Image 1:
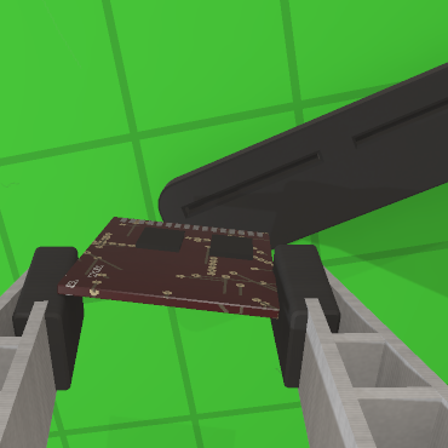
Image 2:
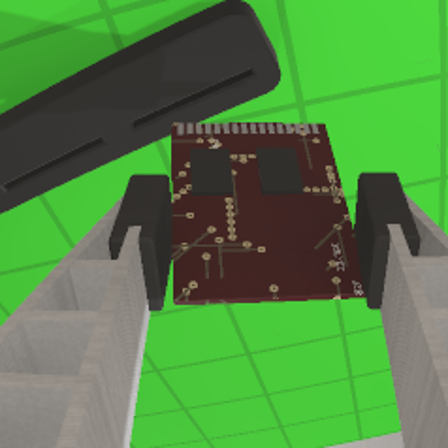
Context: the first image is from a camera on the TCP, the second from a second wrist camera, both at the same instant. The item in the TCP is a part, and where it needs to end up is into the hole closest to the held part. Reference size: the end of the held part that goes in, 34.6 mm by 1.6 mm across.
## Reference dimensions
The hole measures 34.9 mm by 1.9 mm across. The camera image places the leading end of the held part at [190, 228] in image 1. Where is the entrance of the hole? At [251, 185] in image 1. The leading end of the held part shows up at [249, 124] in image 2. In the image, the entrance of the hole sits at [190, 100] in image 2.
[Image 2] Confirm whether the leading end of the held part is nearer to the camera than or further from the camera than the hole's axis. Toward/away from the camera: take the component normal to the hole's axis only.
Nearer

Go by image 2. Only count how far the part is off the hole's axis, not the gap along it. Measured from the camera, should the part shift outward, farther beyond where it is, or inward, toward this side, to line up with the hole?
Outward

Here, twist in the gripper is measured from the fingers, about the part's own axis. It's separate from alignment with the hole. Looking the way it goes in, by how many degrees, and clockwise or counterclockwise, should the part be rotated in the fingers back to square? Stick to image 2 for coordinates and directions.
It should be rotated 5° counterclockwise back to square.

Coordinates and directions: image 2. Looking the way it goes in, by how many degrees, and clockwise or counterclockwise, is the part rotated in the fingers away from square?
It's rotated 5° clockwise away from square.

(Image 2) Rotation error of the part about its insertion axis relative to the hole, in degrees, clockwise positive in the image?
+29

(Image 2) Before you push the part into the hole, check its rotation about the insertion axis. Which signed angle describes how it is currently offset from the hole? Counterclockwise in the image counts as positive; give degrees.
-29°

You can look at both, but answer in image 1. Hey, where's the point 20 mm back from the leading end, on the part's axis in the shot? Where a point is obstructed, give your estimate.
[182, 252]

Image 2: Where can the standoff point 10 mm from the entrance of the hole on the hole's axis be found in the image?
[190, 125]

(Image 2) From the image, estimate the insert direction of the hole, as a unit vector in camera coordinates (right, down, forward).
[-0.12, -0.74, 0.66]

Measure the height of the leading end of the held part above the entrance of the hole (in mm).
19.3

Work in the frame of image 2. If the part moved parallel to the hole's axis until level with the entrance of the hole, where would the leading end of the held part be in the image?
[241, 76]

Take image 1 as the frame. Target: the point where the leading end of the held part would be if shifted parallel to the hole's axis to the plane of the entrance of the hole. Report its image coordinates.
[196, 208]

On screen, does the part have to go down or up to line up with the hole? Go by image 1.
Up
